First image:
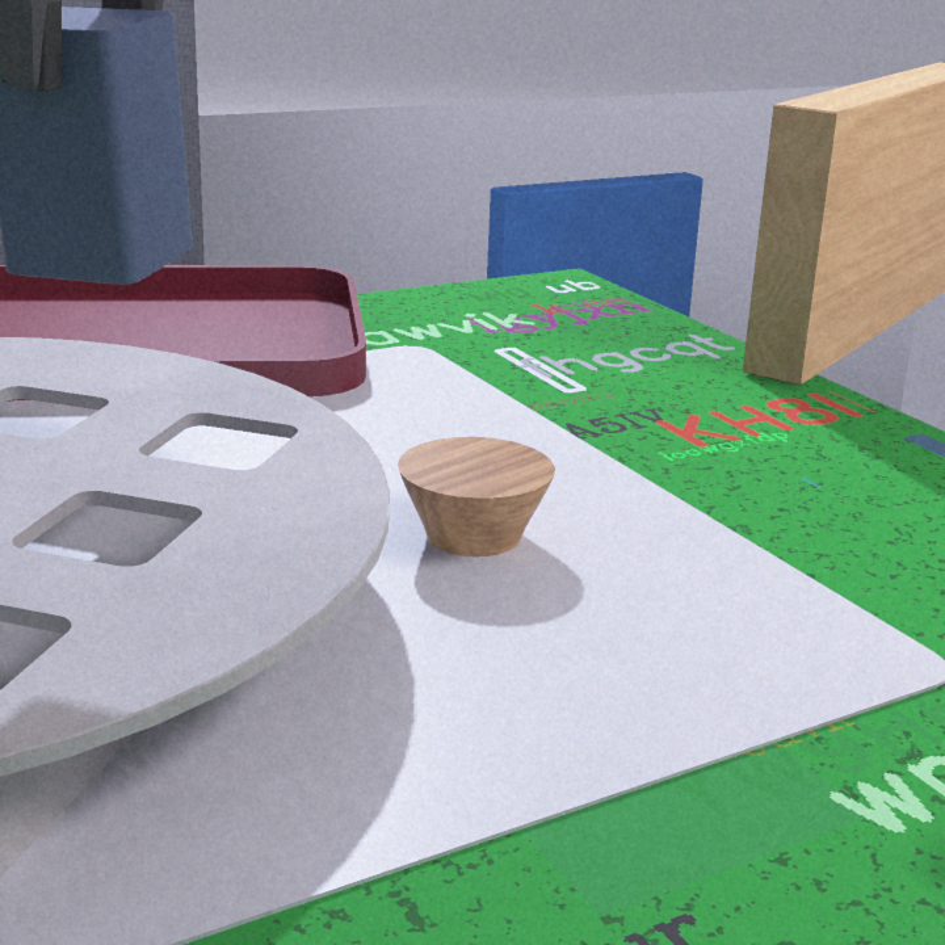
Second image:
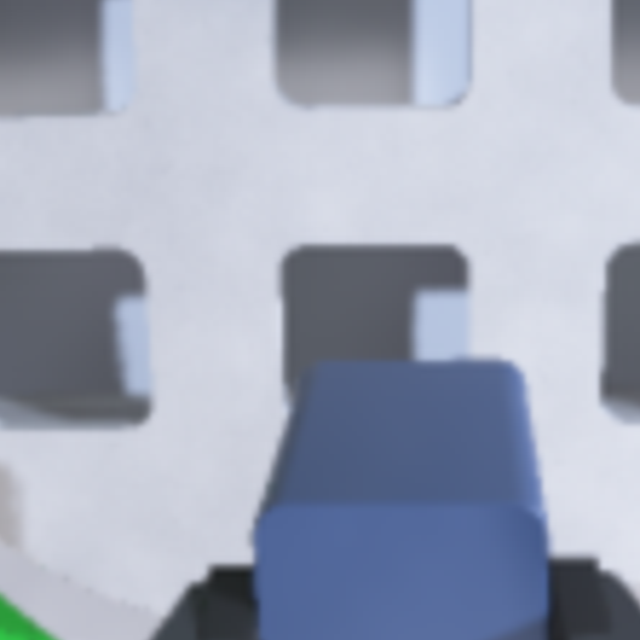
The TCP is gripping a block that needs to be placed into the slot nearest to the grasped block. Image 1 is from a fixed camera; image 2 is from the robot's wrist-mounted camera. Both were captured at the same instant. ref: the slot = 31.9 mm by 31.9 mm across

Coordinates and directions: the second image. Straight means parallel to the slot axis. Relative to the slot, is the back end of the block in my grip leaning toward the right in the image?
No
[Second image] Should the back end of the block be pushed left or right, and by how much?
Right, 2.4°
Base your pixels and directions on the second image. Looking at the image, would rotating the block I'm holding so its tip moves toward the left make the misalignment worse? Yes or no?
No
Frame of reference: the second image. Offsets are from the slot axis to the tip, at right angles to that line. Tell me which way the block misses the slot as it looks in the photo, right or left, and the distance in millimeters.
Right, 5.3 millimeters
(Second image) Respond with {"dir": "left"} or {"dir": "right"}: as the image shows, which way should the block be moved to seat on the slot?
{"dir": "left"}
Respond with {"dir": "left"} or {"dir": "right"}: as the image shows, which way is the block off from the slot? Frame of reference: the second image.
{"dir": "right"}
